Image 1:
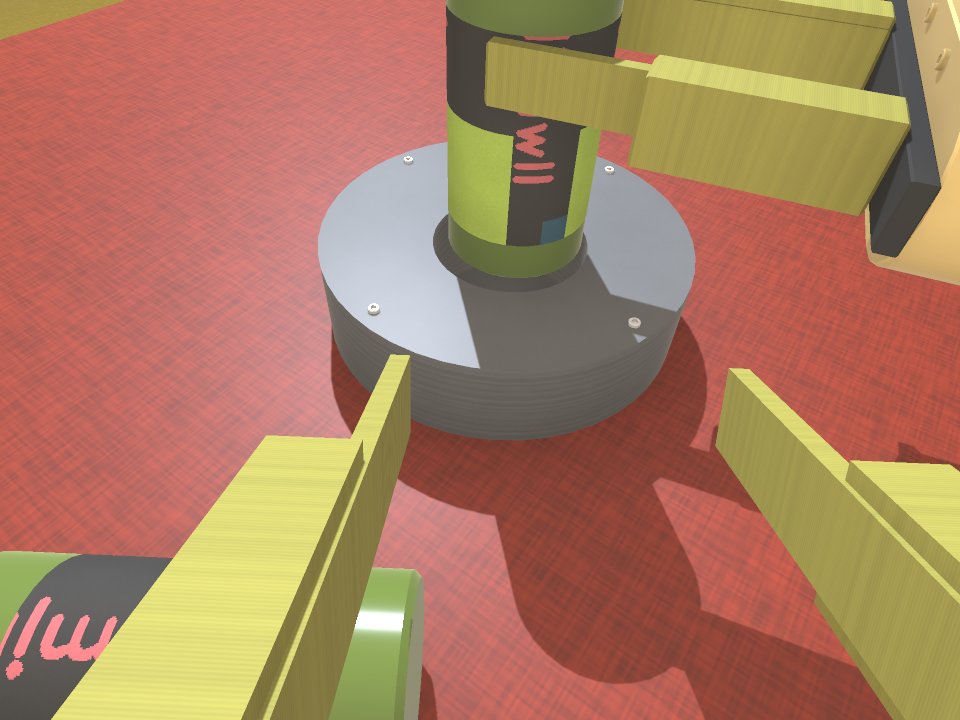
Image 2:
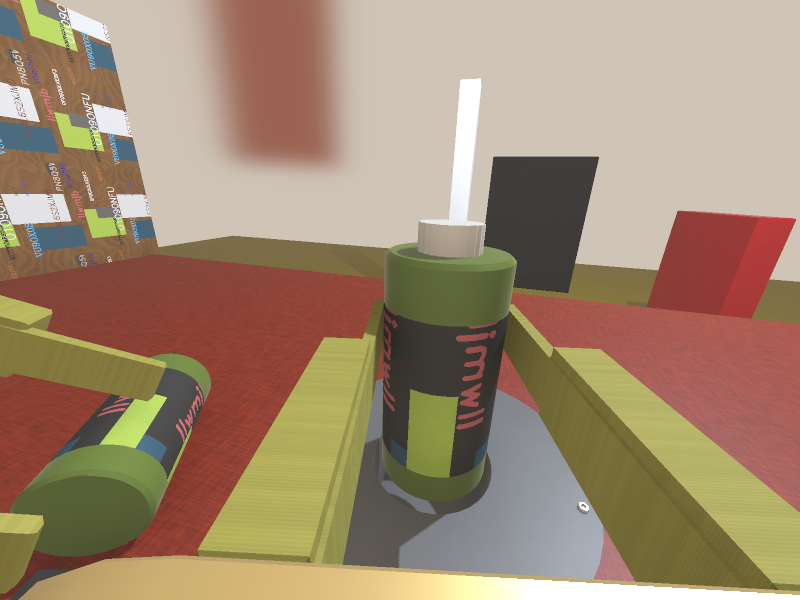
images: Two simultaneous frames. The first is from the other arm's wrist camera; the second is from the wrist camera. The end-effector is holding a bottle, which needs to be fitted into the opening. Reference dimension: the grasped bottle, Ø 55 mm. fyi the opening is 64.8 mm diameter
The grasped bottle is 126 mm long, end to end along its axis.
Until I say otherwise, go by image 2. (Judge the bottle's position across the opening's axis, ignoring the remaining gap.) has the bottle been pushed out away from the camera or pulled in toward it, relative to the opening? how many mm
pulled in toward the camera, 1.8 mm
